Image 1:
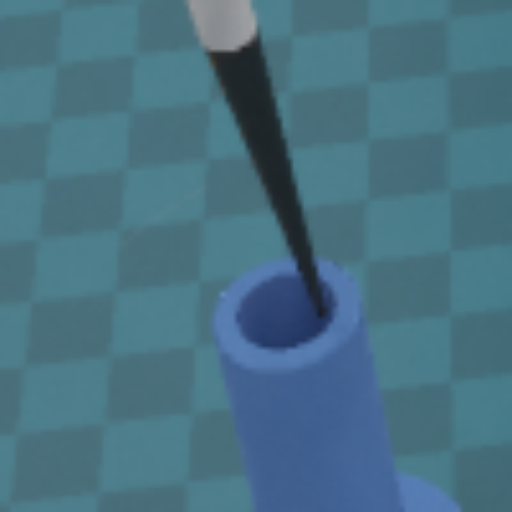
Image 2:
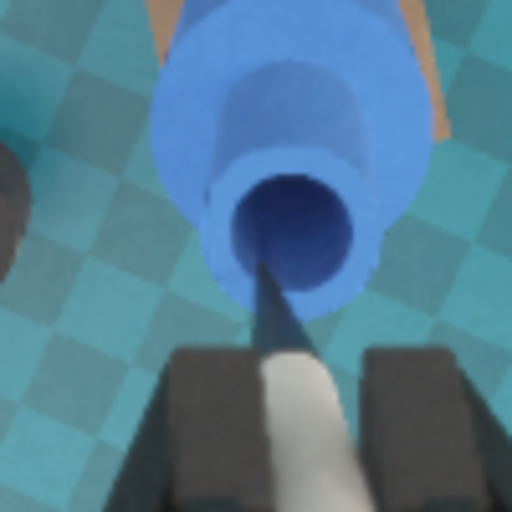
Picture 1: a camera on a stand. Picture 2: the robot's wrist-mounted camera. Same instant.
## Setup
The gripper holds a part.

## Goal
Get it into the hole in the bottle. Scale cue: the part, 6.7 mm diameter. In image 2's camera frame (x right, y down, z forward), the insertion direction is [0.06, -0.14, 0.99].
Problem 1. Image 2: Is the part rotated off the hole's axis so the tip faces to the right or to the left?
Left
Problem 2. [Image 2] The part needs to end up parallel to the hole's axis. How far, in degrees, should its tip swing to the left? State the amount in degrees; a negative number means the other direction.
-4
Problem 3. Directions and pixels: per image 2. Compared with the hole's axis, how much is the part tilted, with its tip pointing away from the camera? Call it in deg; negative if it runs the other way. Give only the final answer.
+4
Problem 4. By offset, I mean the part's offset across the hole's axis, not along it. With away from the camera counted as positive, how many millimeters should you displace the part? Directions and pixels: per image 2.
-4 mm
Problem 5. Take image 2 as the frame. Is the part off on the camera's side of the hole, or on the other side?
the other side
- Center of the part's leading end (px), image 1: [322, 313]
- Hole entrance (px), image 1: [286, 310]
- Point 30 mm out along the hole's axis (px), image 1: [249, 138]
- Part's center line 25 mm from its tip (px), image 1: [274, 168]
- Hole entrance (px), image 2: [291, 233]
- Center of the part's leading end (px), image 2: [261, 268]
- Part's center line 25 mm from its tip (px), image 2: [275, 326]
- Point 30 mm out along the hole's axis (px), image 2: [291, 323]
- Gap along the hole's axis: 0 mm
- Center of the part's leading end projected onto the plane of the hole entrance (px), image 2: [261, 267]
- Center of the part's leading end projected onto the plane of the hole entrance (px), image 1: [322, 314]
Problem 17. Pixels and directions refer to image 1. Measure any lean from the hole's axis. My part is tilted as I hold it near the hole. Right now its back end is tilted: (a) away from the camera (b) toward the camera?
a
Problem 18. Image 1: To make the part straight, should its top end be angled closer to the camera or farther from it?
It should be angled closer to the camera.
